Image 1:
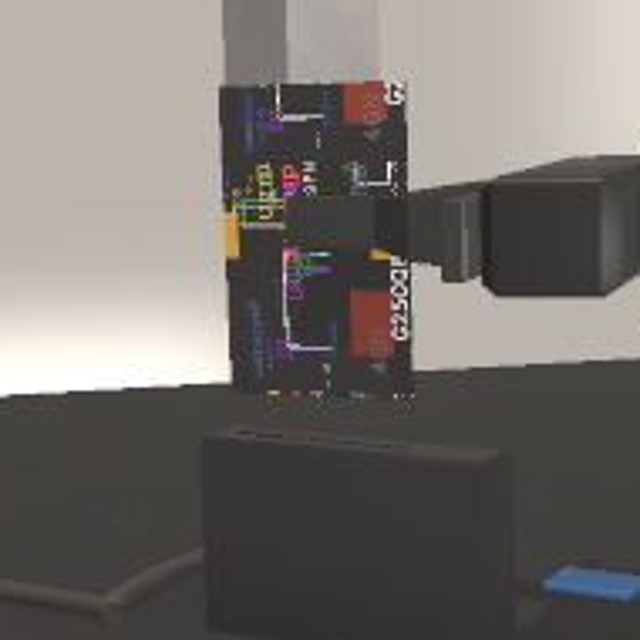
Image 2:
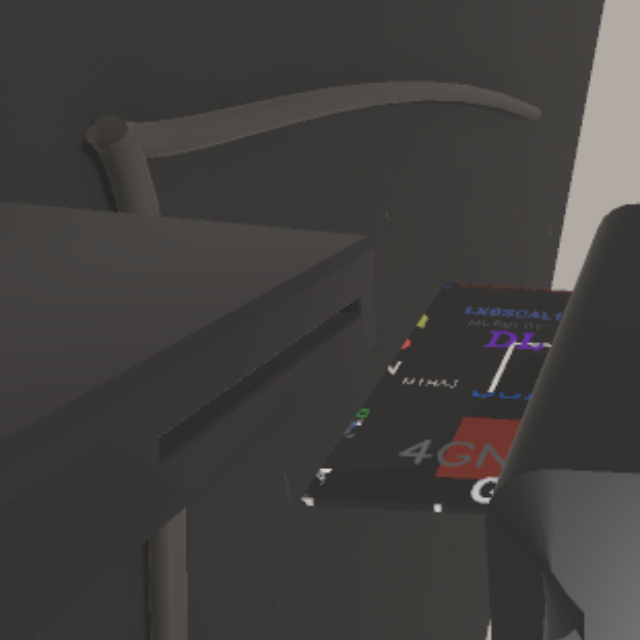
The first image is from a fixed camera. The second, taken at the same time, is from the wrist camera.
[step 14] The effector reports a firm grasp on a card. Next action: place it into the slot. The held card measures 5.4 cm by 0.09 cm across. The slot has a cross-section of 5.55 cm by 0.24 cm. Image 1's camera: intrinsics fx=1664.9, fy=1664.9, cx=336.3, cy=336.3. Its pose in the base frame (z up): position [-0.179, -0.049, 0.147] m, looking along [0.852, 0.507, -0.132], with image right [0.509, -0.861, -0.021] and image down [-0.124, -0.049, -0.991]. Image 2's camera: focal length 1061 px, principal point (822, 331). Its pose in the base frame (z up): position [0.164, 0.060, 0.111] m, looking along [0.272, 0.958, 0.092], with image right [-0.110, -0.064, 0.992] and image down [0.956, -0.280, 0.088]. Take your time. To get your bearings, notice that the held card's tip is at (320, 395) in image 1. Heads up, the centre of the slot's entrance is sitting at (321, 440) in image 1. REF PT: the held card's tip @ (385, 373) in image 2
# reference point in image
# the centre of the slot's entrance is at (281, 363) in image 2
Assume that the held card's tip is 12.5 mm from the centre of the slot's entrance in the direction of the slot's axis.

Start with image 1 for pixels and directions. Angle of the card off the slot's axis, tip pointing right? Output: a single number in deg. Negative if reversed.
1
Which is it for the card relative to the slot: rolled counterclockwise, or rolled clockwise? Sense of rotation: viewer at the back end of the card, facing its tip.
Counterclockwise
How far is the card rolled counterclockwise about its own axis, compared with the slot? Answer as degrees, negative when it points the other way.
10
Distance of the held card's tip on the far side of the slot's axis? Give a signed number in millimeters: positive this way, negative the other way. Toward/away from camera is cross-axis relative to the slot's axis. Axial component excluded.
0.1
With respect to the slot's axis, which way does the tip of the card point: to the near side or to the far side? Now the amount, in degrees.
Far side, 1 degree
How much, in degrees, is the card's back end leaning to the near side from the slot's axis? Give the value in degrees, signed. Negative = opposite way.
1
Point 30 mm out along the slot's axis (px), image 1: (318, 333)
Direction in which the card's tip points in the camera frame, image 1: [0.03, 0.99, 0.15]
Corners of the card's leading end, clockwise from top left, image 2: (441, 286), (442, 291), (305, 497), (304, 490)
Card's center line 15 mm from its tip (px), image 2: (508, 380)
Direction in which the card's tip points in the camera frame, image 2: [-0.99, -0.06, -0.08]
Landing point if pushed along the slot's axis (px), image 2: (280, 365)
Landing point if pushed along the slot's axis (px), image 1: (321, 440)
